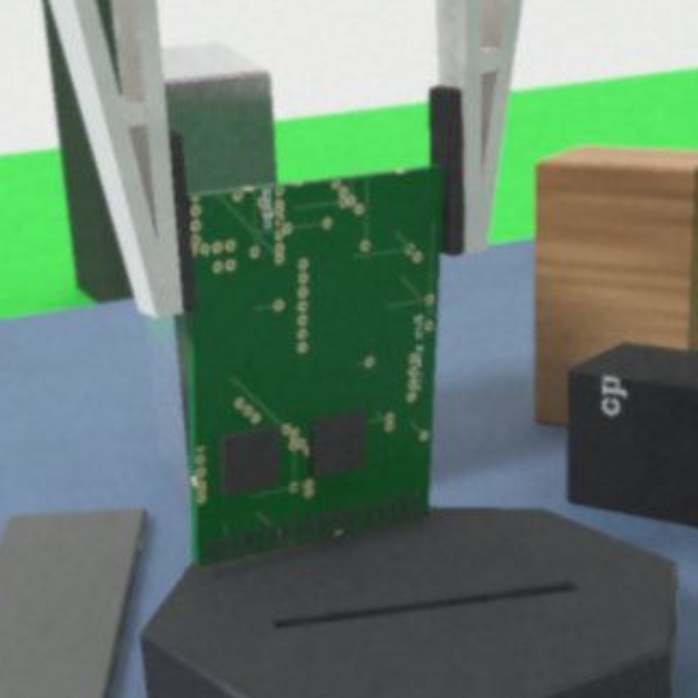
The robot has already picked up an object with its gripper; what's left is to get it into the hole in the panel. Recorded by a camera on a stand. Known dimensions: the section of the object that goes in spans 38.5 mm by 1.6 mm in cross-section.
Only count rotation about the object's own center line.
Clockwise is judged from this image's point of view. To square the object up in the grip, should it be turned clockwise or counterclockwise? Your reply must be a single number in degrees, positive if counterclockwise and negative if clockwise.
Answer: -1
